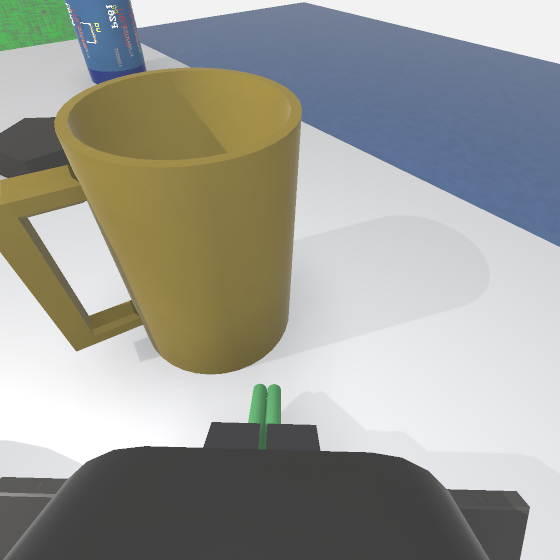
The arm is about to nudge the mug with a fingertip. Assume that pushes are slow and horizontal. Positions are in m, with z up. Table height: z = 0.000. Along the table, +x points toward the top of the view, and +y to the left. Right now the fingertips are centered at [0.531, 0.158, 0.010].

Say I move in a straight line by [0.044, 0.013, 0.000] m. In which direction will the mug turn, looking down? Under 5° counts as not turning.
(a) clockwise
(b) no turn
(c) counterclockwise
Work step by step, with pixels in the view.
The push goes from [266, 411] to [242, 321].
In the view, it goes mostly up.
The center of mass is at [194, 250]. Projected to the push's height, it's at [205, 302].
The push's line passes right of the center of mass.
Pushing up, right of the center of mass, turns it counterclockwise.
Answer: c

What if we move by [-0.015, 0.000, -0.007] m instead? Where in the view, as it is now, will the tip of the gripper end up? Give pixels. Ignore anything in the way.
[265, 456]

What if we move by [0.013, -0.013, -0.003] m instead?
[296, 385]

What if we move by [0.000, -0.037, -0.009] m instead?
[356, 420]

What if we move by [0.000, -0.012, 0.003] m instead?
[295, 408]

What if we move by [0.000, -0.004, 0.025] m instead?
[277, 382]
